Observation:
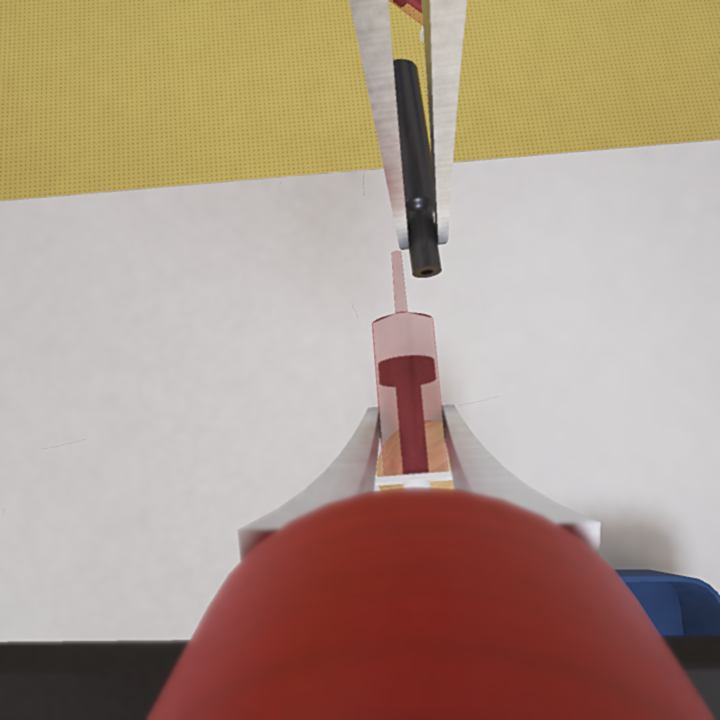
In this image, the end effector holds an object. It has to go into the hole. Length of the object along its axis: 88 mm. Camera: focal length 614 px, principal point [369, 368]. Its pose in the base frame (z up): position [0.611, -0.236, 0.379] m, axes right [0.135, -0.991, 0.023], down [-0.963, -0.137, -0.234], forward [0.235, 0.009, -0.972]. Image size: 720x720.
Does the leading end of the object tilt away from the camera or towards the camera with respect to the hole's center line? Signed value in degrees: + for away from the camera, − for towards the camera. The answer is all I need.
-0.2

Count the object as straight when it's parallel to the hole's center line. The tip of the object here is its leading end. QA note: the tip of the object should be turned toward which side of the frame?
Left

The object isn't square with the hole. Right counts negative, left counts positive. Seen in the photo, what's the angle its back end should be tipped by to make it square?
-2.5°

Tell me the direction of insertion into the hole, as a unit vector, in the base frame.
[0.97, 0.25, -0.01]

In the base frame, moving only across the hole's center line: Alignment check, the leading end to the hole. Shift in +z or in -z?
-z

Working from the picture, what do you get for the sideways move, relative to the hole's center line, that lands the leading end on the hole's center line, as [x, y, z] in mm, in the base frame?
[3.0, -12.0, -19.7]

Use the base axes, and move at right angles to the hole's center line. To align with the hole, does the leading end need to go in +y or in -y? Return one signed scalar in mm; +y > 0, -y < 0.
-12

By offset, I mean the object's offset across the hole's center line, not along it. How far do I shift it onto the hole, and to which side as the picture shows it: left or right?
9 mm to the right

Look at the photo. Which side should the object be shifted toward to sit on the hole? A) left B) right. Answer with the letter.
B

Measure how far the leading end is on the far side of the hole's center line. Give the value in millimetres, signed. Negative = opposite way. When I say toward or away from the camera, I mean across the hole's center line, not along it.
-21

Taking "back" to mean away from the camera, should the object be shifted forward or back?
back

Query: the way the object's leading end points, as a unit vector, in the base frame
[0.98, 0.21, 0.01]

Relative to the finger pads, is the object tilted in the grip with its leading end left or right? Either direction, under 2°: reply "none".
left

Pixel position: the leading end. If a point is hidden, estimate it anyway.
[396, 252]

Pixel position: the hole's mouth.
[427, 272]

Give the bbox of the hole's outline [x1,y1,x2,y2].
[420, 269, 433, 274]

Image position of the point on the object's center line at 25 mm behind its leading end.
[402, 326]

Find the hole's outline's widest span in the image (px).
13

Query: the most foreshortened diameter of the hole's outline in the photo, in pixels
5

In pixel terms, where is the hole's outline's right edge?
[433, 271]

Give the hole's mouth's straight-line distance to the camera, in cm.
22.1 cm

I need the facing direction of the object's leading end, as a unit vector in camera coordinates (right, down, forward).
[-0.07, -0.97, 0.23]

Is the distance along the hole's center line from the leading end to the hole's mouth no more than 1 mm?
yes

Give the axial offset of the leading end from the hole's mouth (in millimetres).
0

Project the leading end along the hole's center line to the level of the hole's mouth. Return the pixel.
[396, 252]

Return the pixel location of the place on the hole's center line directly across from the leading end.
[427, 272]
